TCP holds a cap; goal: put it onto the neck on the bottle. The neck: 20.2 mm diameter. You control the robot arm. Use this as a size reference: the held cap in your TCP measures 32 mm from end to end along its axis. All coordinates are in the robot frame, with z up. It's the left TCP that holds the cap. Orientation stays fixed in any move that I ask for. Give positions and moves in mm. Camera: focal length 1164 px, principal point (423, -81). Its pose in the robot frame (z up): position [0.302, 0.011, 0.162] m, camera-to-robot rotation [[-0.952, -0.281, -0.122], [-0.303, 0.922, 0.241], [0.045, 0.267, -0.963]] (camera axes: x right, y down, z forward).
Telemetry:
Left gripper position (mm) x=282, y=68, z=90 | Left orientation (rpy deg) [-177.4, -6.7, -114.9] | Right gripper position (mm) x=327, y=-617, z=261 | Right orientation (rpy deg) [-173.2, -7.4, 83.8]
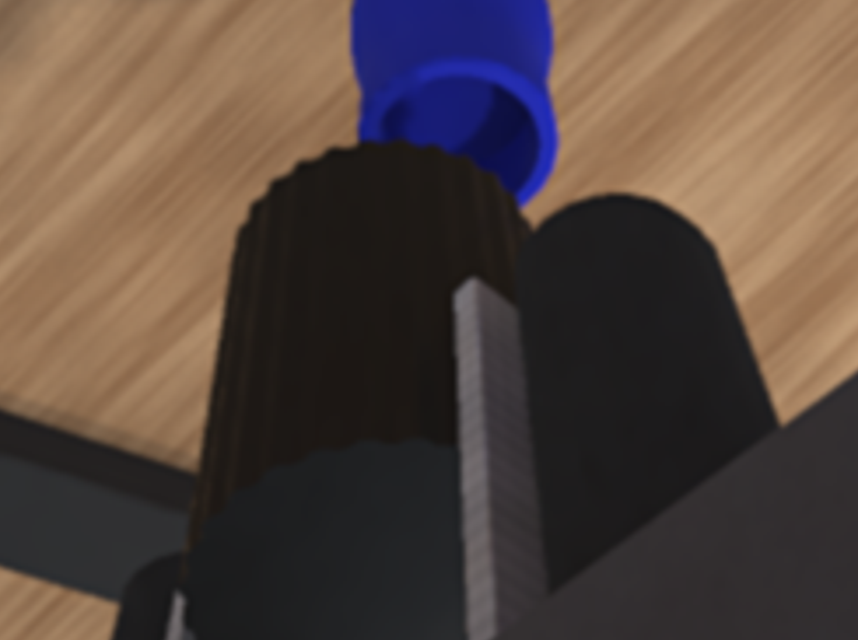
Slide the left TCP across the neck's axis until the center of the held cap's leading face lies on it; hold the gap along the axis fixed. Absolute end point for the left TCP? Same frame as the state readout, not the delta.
x=276, y=64, z=91
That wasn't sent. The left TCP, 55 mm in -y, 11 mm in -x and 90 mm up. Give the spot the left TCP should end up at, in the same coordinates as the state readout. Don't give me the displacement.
x=271, y=13, z=180
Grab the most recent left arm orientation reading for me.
[-177.4, -6.7, -114.9]
